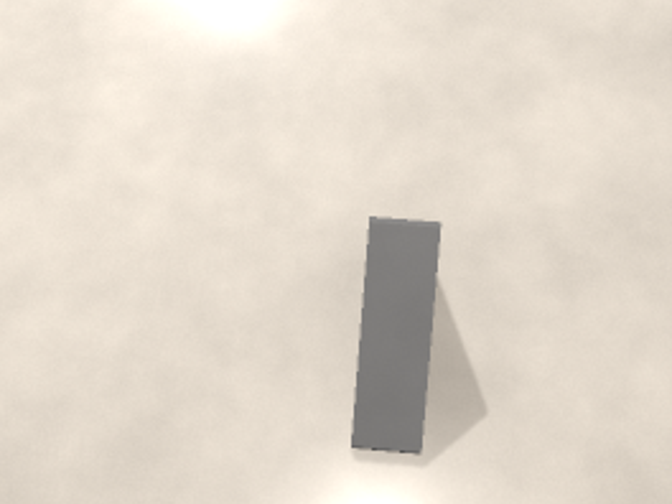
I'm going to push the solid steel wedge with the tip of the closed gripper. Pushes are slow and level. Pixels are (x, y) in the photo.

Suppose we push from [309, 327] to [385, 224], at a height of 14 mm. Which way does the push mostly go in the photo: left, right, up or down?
up

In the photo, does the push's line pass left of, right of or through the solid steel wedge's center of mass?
Left of it

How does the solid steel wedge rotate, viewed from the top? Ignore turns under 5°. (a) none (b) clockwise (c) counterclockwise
b
